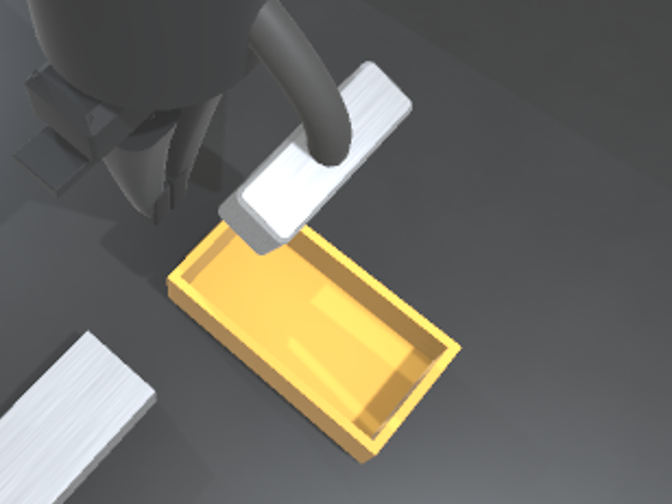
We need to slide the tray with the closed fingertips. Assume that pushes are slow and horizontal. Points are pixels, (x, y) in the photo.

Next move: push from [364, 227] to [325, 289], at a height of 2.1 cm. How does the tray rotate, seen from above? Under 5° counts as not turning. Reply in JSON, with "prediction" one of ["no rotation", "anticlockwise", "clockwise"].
{"prediction": "no rotation"}
